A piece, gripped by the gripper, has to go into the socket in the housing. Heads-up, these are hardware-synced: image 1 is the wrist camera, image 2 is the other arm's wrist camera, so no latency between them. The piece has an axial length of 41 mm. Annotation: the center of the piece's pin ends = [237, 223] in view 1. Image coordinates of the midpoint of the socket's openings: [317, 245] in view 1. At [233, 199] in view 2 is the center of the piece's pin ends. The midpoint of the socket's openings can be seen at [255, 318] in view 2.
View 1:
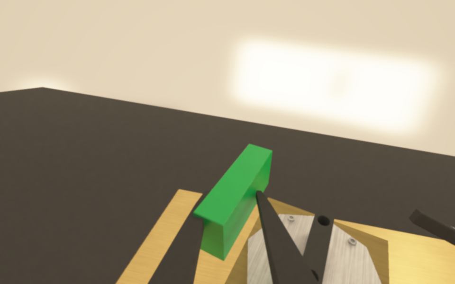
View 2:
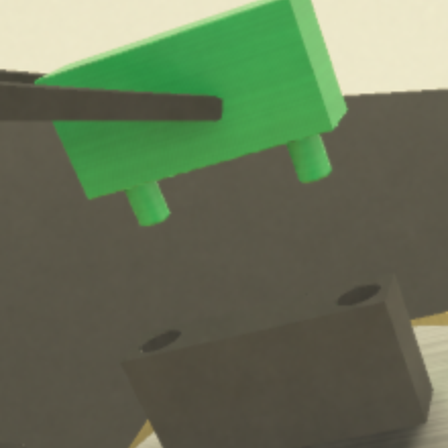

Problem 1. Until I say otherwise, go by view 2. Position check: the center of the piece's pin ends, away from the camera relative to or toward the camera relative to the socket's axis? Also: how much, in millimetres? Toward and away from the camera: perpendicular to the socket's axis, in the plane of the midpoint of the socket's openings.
away, 53.2 mm
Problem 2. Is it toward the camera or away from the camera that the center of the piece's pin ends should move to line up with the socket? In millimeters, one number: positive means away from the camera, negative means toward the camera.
-53.2
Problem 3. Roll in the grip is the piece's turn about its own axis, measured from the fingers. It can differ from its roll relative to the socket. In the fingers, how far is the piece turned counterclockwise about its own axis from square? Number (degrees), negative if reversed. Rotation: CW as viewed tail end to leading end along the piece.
-27.4
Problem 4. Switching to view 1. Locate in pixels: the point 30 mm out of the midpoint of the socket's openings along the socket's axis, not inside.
[328, 215]
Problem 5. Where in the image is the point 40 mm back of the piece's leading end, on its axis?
[238, 177]
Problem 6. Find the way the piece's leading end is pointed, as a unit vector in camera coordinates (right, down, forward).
[-0.01, 0.82, 0.57]
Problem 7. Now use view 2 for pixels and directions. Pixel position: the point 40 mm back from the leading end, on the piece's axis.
[169, 37]
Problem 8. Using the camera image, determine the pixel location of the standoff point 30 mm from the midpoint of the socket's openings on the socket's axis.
[198, 179]
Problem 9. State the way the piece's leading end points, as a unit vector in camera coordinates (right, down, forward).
[0.31, 0.84, 0.44]
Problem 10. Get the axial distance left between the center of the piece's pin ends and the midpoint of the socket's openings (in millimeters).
11.5 mm
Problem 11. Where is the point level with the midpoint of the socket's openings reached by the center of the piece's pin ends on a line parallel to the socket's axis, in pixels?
[250, 242]
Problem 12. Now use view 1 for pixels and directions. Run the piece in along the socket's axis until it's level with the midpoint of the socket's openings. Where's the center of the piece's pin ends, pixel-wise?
[236, 233]
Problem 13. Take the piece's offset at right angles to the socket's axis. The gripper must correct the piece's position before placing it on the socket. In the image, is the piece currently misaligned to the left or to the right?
To the left
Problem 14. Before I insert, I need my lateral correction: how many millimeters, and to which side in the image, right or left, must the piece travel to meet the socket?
52.9 mm, right
